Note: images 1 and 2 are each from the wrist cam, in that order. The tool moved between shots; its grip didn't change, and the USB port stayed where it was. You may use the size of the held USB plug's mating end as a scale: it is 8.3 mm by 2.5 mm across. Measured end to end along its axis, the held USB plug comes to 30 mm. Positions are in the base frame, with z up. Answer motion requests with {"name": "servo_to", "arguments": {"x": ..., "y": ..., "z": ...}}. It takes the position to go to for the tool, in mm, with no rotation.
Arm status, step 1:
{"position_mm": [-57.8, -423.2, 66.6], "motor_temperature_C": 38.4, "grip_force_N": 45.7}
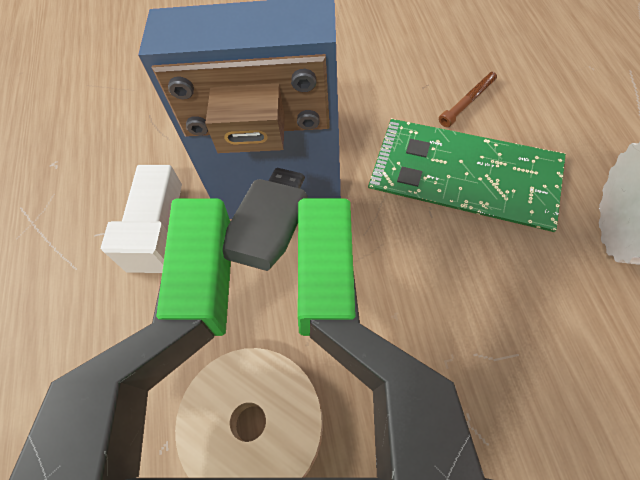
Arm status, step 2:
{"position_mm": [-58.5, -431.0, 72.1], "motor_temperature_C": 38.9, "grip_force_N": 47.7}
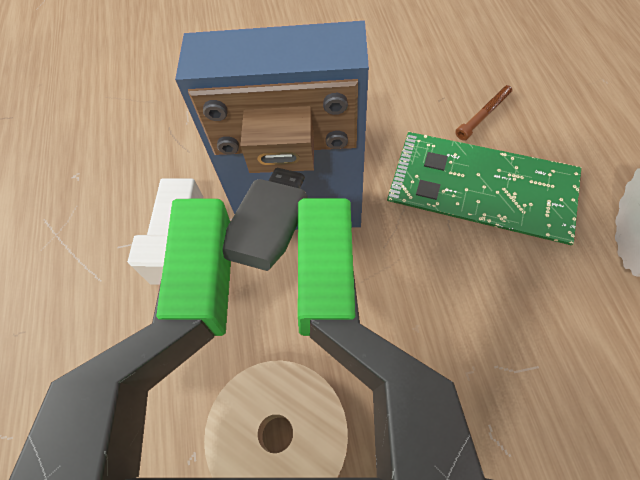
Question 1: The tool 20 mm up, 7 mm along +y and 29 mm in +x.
{"name": "servo_to", "arguments": {"x": -29.5, "y": -424.0, "z": 92.1}}
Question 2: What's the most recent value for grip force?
47.7 N
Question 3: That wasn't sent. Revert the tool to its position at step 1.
{"name": "servo_to", "arguments": {"x": -57.8, "y": -423.2, "z": 66.6}}
